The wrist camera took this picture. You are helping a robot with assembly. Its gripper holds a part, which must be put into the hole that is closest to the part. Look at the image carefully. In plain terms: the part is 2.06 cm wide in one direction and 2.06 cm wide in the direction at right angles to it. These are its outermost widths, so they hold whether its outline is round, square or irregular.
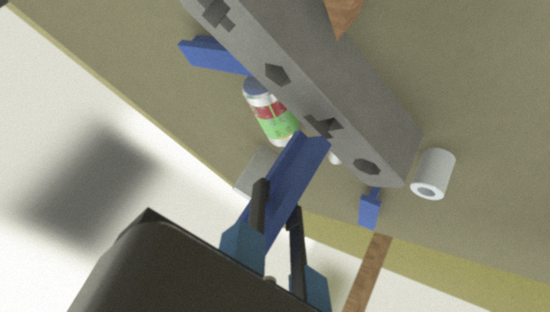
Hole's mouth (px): (326, 125)
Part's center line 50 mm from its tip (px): (271, 214)
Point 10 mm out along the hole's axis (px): (318, 138)
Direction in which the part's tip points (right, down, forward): [0.53, -0.80, 0.29]
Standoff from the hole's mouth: 11.3 mm
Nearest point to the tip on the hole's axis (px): (317, 140)
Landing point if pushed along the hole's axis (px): (324, 126)
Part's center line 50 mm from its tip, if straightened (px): (274, 215)
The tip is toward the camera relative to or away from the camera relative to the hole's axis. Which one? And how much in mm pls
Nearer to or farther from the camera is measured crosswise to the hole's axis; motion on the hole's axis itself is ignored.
Away, 1.5 mm
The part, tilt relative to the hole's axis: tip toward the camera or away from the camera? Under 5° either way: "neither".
neither
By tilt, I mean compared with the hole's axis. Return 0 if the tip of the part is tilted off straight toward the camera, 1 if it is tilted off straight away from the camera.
0
